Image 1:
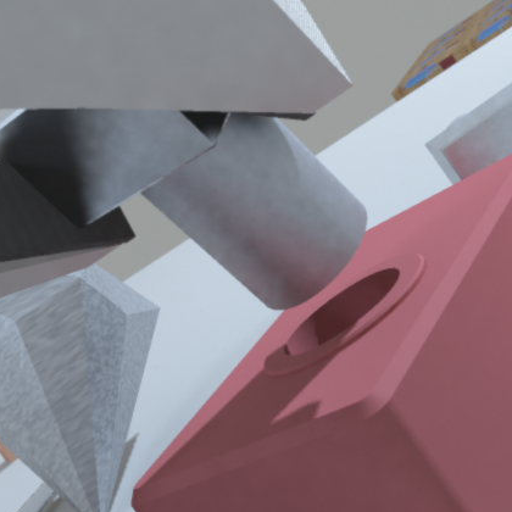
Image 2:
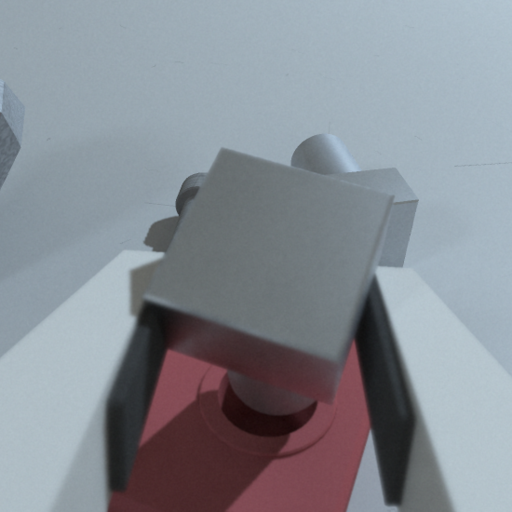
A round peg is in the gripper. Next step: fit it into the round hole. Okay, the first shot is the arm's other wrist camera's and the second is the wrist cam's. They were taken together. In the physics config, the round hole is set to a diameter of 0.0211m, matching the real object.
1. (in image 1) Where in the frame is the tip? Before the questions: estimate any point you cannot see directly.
[312, 253]

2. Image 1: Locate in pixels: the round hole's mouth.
[341, 310]

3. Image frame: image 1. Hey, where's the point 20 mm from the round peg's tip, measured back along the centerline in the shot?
[220, 165]

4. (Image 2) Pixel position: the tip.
[278, 364]

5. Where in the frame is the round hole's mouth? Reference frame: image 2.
[268, 393]

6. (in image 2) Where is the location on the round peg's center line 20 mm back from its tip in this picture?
[277, 322]

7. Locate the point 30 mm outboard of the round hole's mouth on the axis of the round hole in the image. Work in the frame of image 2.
[277, 290]

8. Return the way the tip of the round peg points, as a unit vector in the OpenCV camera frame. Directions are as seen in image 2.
[0.00, 0.53, 0.85]

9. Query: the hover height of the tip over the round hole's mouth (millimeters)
9.6

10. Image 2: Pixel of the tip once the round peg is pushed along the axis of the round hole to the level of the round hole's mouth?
[275, 394]

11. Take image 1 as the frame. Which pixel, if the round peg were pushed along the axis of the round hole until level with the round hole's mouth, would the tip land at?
[350, 305]

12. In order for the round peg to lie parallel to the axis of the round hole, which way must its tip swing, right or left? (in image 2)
Left

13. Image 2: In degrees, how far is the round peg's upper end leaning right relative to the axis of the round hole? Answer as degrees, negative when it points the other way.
-3

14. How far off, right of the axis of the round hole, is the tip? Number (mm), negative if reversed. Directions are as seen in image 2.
+1.6

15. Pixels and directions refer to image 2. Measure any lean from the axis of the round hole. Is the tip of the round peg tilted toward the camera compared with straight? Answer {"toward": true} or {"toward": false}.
{"toward": false}

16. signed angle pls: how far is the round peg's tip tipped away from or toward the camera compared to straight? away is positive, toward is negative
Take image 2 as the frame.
+19°

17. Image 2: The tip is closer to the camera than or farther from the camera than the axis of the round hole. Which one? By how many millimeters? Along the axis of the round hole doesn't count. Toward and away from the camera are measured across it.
0.1 mm farther

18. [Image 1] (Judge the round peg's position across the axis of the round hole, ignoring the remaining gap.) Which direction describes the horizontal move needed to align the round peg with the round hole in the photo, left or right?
Left

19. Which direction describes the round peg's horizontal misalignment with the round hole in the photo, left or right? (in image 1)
Right
